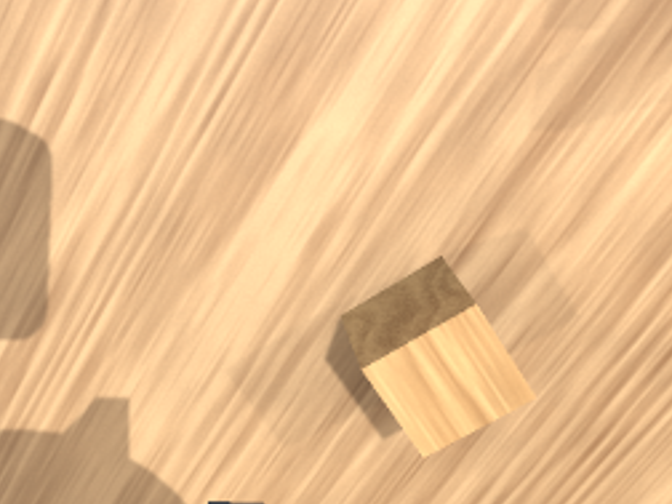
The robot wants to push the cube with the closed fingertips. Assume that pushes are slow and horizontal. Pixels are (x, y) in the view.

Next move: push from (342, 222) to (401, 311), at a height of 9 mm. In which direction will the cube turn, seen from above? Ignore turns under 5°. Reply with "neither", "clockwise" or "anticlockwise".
neither

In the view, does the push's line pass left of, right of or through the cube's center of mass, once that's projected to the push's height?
Through it

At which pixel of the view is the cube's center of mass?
(432, 354)
